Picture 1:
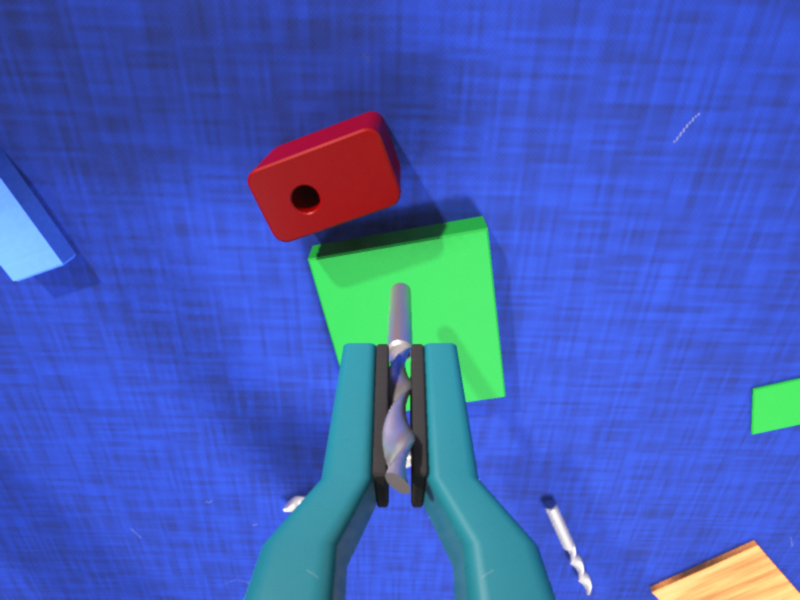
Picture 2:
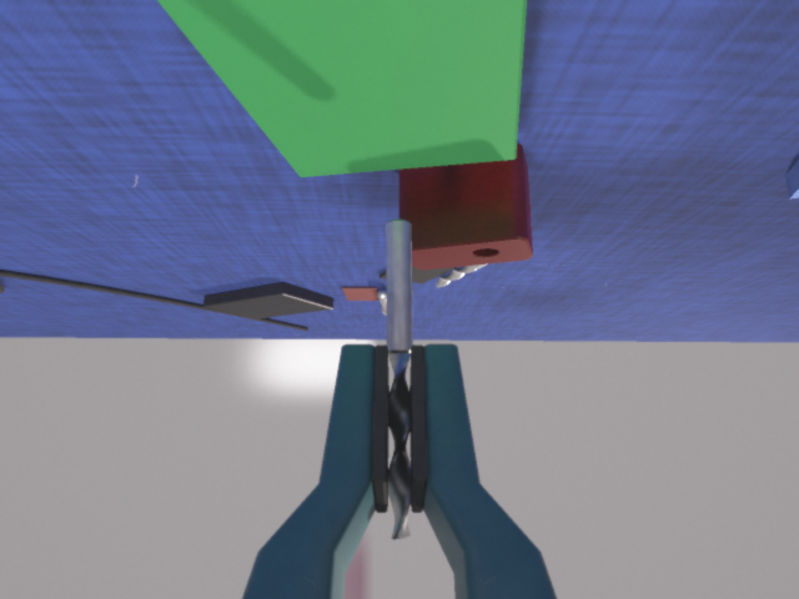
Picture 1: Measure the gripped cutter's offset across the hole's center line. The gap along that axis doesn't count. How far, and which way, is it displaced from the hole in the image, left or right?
28.0 mm right

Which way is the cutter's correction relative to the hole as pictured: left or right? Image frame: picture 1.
Left

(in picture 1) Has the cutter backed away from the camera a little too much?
Yes
